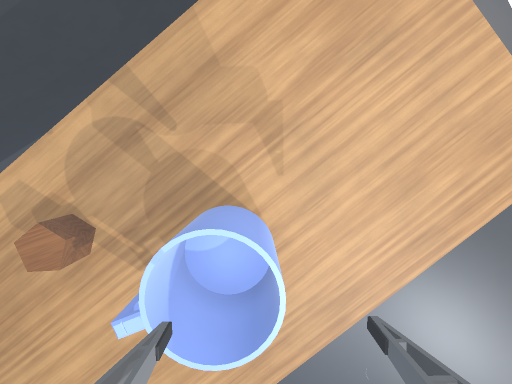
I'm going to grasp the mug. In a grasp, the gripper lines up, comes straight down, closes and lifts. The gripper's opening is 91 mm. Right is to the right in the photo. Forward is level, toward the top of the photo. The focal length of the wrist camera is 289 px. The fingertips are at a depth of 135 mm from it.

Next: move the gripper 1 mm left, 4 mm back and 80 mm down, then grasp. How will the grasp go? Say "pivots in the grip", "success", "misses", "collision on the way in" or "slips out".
success
